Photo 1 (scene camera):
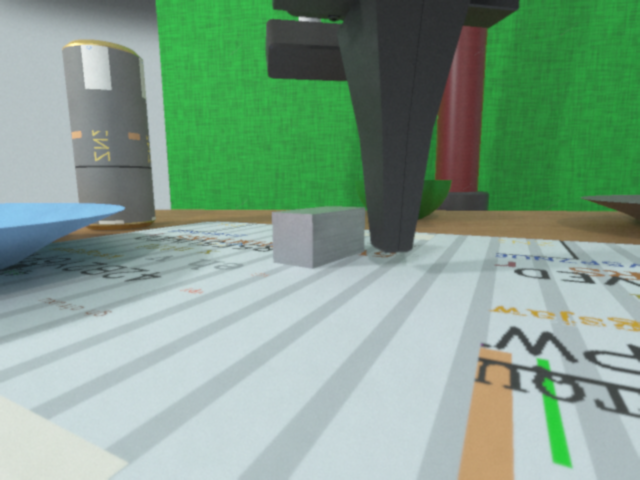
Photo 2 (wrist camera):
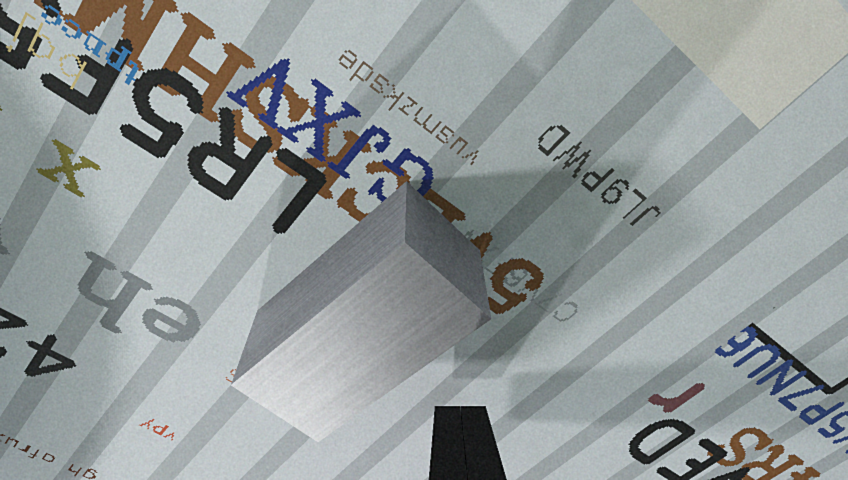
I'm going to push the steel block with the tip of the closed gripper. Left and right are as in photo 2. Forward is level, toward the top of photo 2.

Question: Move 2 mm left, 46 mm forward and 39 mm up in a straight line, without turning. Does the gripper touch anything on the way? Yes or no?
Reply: No
